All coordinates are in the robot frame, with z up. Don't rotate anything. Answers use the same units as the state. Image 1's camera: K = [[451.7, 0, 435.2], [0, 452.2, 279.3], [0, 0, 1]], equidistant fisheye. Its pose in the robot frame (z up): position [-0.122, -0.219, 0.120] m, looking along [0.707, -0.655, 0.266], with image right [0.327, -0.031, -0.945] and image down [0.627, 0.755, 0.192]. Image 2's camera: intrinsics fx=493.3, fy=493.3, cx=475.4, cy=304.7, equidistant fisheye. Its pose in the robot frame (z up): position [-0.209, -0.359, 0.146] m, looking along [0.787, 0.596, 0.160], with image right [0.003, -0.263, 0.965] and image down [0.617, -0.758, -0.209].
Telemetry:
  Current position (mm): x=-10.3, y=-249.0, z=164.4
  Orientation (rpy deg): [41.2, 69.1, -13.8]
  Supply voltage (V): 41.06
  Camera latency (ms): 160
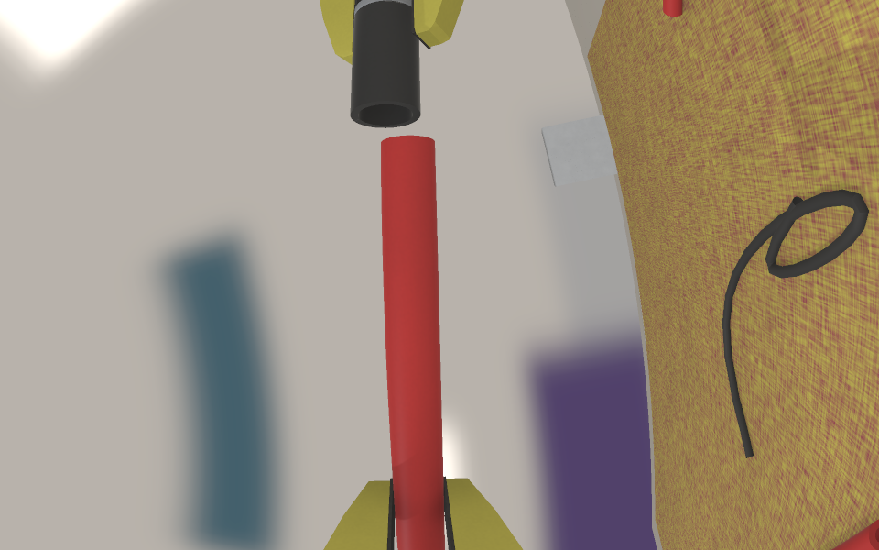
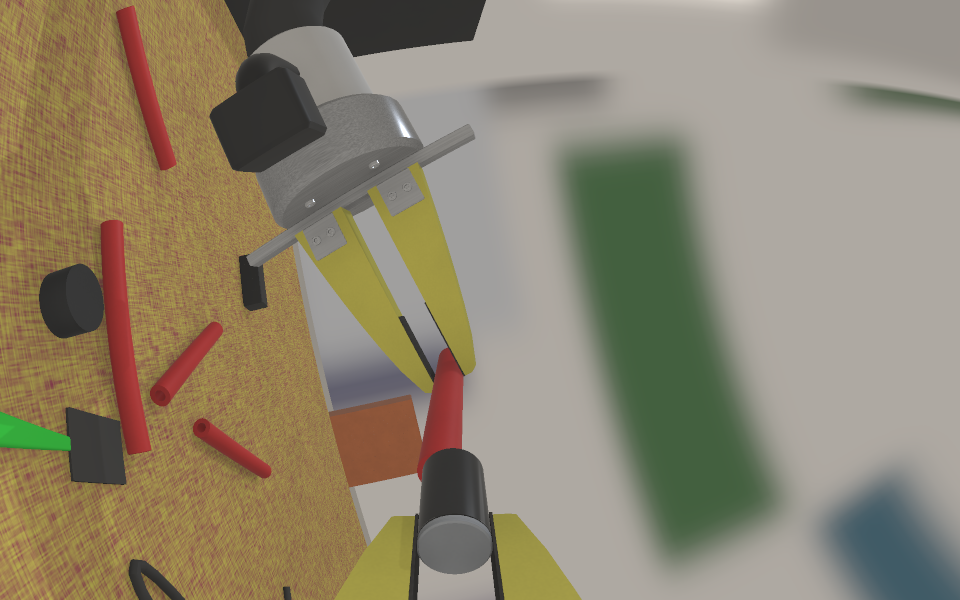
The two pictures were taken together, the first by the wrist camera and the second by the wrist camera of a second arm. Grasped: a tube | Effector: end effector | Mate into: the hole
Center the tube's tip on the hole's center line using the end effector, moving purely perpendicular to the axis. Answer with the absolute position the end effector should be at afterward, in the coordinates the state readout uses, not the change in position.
x=-13.1, y=-247.7, z=168.9
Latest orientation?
[41.2, 69.1, -13.8]
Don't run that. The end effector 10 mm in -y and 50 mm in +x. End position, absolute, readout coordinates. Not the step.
x=39.7, y=-259.0, z=164.4
